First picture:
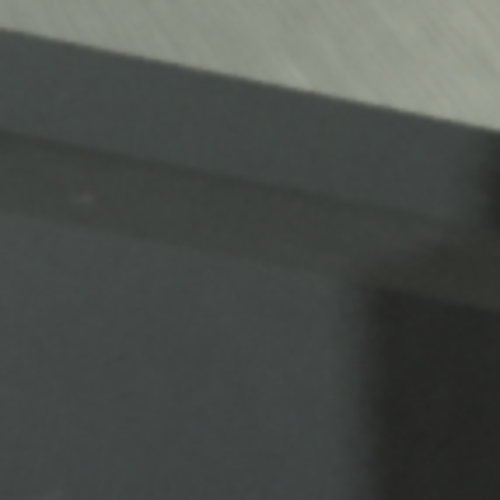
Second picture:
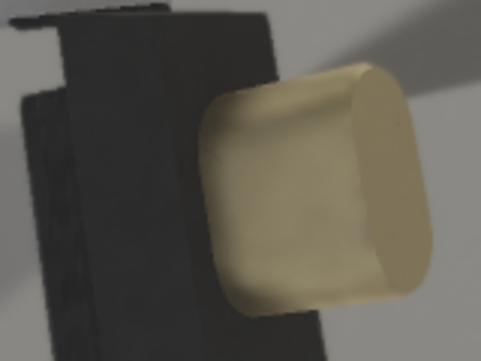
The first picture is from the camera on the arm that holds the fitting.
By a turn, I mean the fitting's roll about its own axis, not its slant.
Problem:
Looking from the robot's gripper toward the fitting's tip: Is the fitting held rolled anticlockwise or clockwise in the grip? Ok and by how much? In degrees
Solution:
Clockwise, 10°
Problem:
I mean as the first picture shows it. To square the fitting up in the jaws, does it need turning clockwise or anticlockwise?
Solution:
Anticlockwise
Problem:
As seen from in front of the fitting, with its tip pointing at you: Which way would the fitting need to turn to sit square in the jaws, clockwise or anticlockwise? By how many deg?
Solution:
Clockwise, 10°
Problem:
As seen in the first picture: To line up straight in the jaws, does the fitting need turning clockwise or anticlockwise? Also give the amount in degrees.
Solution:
Anticlockwise, 10°
